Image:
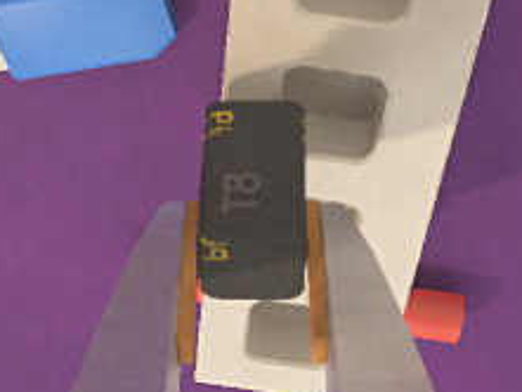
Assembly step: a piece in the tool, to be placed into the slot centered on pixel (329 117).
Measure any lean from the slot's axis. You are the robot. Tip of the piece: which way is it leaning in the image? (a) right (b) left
b
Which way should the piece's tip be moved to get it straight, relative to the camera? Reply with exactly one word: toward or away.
away
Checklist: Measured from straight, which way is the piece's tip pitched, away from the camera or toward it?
The tip is pitched 10° toward the camera.
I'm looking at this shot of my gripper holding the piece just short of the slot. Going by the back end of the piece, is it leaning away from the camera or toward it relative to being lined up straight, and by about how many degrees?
Away from the camera, 10°
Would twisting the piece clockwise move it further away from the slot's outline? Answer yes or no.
No
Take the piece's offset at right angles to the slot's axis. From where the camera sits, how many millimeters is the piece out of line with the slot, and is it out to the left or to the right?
11.2 mm, to the left
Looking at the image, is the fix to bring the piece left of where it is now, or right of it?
The fix is to bring it right.
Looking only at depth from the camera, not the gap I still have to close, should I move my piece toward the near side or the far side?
Toward the near side.
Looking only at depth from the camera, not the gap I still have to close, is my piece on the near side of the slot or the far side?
It's on the far side.
